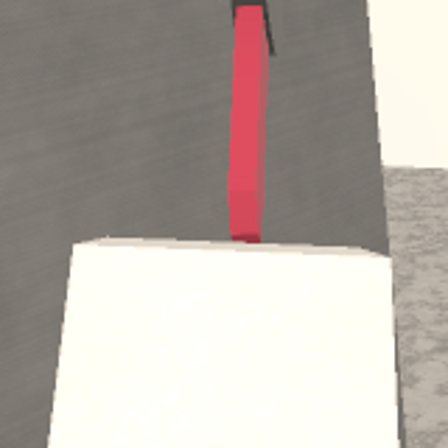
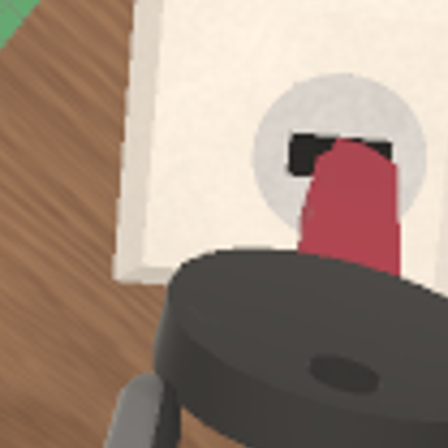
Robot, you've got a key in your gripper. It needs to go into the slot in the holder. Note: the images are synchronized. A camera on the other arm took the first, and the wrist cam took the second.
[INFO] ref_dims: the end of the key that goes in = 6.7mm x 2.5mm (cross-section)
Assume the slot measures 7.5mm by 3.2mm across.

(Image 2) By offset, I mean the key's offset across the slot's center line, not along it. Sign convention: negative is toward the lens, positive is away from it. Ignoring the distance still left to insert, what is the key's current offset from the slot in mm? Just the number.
-1.7

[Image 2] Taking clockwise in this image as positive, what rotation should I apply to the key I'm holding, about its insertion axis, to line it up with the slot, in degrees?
-9°

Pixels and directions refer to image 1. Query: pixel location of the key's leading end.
(246, 240)

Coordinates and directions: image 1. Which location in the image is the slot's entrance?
(223, 291)

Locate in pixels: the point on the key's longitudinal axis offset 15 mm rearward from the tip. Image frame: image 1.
(250, 106)

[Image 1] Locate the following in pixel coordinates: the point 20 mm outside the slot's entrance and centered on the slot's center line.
(231, 108)

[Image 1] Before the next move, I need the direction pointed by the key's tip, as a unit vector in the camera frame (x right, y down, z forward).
[-0.03, 0.82, -0.57]

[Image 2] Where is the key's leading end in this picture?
(346, 157)

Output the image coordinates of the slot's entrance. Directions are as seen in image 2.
(339, 158)

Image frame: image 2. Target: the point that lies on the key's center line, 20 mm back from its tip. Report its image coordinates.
(341, 261)

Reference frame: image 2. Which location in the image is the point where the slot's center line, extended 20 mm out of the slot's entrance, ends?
(334, 258)

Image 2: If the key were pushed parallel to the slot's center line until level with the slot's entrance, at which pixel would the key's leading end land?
(347, 135)

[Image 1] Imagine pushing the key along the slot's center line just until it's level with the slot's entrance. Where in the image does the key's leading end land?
(244, 289)
